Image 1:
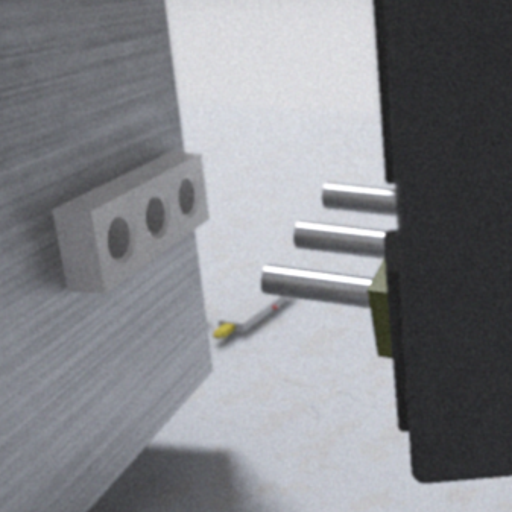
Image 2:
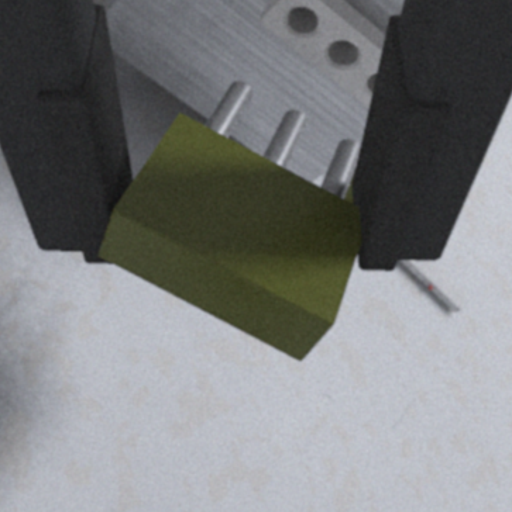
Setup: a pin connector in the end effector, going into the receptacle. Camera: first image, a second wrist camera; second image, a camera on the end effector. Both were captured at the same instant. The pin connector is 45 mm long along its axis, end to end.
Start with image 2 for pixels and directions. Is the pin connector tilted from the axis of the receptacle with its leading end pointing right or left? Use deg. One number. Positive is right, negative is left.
+7
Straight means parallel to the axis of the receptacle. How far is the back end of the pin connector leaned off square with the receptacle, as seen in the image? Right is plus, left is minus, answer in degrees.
-7°
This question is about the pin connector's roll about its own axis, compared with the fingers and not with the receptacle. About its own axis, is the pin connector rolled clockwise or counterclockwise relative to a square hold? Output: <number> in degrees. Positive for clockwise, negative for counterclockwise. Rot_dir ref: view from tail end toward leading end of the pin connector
+19
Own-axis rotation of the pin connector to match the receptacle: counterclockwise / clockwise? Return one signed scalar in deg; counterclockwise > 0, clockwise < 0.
-17
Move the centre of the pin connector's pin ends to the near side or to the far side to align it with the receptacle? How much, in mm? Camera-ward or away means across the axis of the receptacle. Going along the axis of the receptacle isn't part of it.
far side, 3.2 mm
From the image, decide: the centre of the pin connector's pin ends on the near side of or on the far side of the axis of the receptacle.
near side
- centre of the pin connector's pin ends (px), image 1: (299, 234)
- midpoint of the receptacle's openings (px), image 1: (158, 215)
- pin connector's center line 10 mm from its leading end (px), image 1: (355, 241)
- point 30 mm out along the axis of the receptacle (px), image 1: (318, 221)
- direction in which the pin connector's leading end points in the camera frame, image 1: [-0.97, -0.11, 0.23]
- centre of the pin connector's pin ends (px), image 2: (295, 119)
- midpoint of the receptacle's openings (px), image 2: (342, 54)
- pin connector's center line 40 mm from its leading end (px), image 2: (221, 268)
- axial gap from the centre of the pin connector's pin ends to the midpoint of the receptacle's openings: 28.9 mm
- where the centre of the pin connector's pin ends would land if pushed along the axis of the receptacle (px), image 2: (319, 36)
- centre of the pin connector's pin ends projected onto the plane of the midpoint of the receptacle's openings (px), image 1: (138, 228)
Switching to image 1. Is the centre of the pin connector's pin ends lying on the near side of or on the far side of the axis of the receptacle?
near side
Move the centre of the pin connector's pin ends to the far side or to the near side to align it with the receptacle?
far side
